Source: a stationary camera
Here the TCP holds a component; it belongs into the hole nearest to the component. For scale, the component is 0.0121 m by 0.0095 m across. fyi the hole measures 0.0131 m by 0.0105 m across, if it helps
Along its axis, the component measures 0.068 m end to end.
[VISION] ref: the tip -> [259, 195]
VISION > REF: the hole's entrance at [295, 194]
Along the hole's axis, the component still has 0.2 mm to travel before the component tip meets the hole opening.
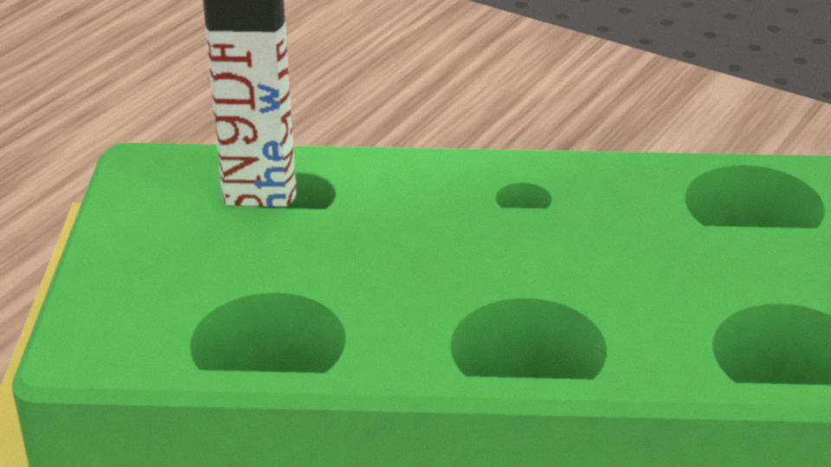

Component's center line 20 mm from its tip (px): [250, 89]
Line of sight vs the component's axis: 56 degrees
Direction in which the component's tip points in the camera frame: [0.00, 0.81, 0.59]
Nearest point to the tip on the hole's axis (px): [295, 193]
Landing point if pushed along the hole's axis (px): [259, 196]
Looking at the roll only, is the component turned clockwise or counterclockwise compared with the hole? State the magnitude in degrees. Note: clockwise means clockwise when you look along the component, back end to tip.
0 degrees
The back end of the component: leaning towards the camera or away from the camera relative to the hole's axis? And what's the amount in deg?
0 degrees
